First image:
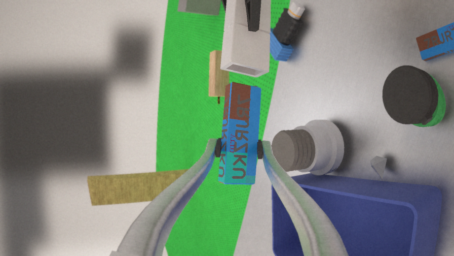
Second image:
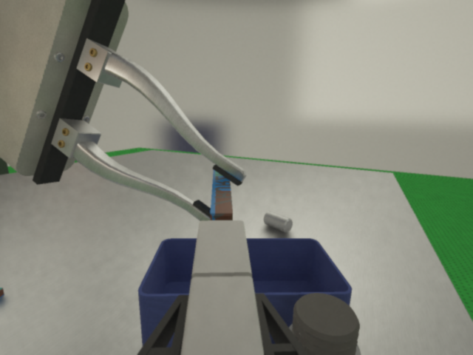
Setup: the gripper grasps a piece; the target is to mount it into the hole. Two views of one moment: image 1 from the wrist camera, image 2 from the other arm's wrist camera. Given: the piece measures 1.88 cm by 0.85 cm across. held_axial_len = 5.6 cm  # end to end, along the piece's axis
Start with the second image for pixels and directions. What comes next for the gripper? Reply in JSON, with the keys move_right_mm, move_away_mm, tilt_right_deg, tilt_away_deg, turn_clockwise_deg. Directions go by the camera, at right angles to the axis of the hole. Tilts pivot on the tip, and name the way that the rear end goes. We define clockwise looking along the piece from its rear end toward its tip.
{"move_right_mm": -0.1, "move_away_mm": 0.0, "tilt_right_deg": 0, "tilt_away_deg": 0, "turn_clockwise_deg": 0}
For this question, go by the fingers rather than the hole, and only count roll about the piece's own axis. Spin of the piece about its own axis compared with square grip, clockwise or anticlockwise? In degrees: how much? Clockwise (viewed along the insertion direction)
Clockwise, 27 degrees
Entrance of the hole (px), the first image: (244, 70)
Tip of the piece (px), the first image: (243, 85)
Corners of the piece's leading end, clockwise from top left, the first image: (227, 84), (232, 81), (259, 87), (253, 89)
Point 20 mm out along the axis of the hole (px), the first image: (242, 103)
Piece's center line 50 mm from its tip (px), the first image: (237, 173)
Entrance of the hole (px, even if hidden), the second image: (221, 251)
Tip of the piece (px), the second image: (221, 235)
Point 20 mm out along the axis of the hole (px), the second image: (221, 221)
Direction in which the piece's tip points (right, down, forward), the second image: [0.06, 0.38, -0.92]
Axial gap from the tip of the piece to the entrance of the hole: 0.010 m
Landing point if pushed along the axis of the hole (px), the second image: (221, 251)
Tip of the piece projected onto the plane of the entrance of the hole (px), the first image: (244, 70)
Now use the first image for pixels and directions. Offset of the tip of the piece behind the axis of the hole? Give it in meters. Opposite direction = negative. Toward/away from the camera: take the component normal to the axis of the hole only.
0.000
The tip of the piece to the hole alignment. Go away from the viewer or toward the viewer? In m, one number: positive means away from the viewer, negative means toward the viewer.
0.000
